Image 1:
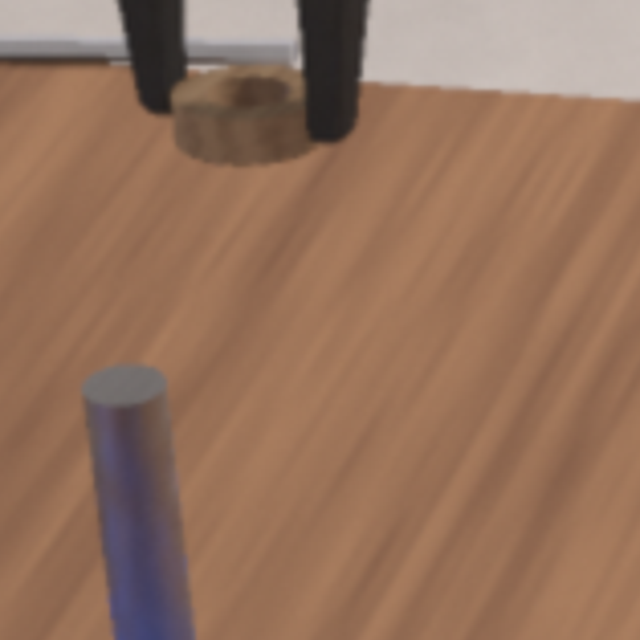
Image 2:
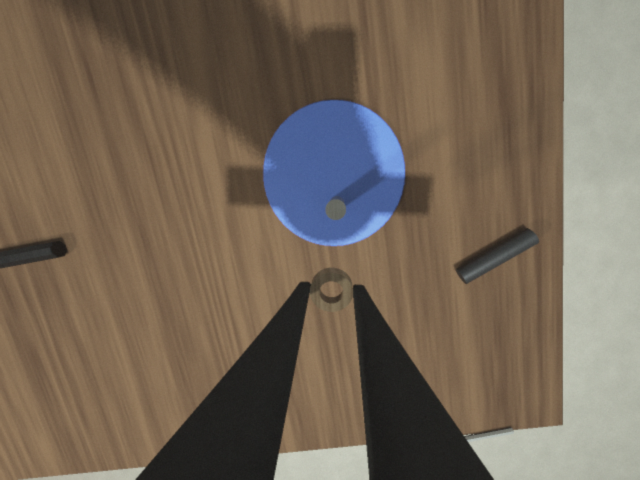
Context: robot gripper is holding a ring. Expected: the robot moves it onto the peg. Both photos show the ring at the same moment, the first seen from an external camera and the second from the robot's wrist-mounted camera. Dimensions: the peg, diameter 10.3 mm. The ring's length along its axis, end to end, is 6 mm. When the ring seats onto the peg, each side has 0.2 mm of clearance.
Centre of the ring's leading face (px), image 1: (251, 138)
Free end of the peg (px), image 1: (124, 384)
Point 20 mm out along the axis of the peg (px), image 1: (106, 237)
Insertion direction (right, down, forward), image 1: [0.08, 0.82, 0.57]
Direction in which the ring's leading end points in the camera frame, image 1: [0.04, 0.87, 0.50]
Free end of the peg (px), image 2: (335, 209)
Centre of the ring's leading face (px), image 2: (331, 286)
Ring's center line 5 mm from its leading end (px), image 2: (331, 291)
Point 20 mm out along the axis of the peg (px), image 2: (335, 213)
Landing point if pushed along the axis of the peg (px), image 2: (332, 275)
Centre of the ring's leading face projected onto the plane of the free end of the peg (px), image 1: (263, 260)
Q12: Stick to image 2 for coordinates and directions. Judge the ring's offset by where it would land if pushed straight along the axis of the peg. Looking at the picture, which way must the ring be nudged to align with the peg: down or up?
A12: Up
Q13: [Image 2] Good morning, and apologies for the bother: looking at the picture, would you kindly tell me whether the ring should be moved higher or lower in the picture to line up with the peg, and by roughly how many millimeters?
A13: Higher, by 33.9 mm
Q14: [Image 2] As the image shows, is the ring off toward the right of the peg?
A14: No
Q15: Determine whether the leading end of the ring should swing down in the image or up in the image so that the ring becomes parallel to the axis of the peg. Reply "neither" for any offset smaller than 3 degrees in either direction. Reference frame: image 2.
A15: Down
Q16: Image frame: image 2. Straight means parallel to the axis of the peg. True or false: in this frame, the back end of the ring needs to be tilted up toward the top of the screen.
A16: True
